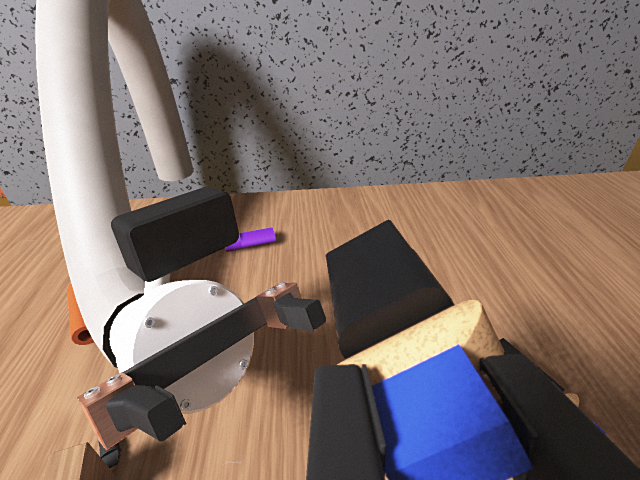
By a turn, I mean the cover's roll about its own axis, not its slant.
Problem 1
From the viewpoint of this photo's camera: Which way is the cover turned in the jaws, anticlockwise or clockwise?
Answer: anticlockwise

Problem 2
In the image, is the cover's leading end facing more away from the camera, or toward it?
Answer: away

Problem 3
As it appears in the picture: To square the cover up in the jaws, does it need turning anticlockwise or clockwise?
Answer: clockwise

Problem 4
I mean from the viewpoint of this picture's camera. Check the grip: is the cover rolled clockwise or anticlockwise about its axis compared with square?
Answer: anticlockwise

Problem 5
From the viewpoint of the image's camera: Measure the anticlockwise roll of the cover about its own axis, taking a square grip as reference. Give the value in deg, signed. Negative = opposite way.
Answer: +27.9
